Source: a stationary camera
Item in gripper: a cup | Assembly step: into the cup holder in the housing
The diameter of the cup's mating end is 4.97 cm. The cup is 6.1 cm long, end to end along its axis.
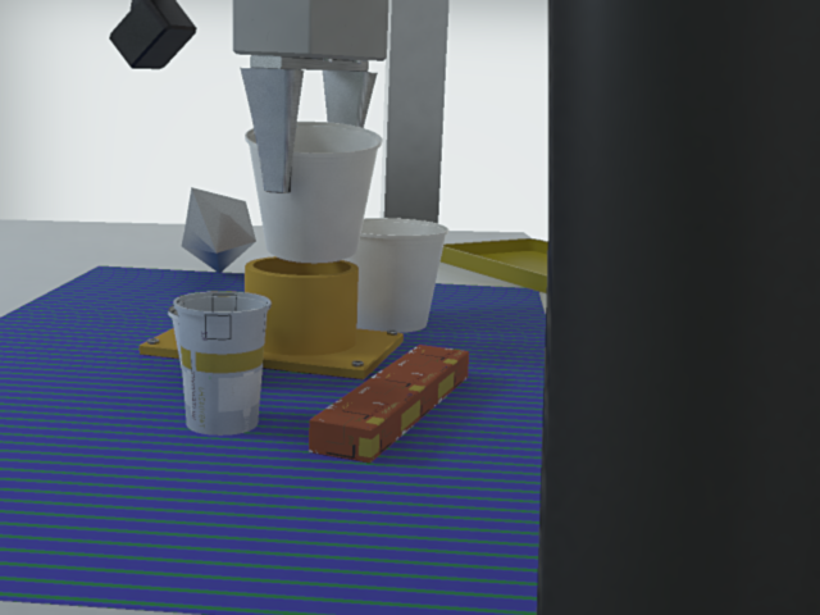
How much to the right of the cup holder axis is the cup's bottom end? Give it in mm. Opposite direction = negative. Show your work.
Bottom at [312, 247], cup holder at [302, 265]
Gap along the axis ≈ 10.8 mm
Pushed straight in, it lands at [311, 266]
Its miss has a component of 9.4 px to the right
Scale that way ≈ 1.83 px/mm
Offset = 9.4 / 1.83 = 5.1 mm
Answer: 5.1

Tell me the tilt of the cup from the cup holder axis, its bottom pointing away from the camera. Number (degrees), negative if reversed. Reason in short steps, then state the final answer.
If it were straight, the cup would be seen about 80° from end-on
It's seen about 71° from end-on
Its top leans 80 - 71 = 9° nearer to the camera, so its bottom points further from the camera
Answer: 9

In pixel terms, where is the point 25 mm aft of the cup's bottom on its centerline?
[312, 203]

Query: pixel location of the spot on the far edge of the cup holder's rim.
[302, 256]

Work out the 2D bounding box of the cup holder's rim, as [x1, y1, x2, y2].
[252, 256, 351, 275]

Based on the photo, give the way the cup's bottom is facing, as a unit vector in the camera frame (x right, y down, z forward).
[-0.05, 0.92, 0.38]

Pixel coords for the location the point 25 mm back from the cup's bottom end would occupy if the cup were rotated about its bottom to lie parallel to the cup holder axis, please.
[313, 201]
